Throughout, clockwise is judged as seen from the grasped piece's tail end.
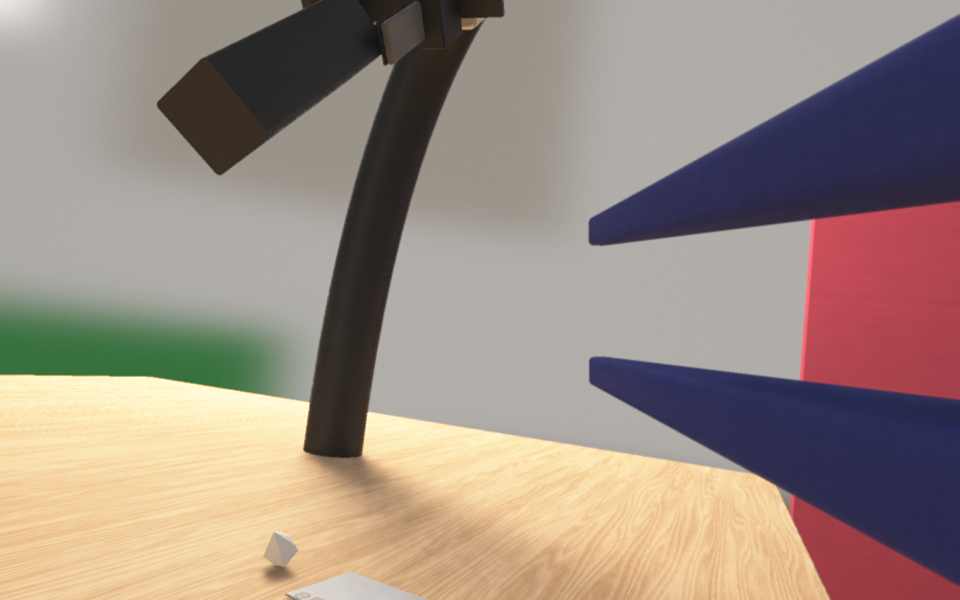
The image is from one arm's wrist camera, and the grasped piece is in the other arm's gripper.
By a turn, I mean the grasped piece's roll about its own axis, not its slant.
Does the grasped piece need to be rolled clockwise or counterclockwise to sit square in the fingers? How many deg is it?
counterclockwise, 31 degrees

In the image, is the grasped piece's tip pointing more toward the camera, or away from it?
toward

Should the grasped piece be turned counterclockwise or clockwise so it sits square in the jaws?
counterclockwise
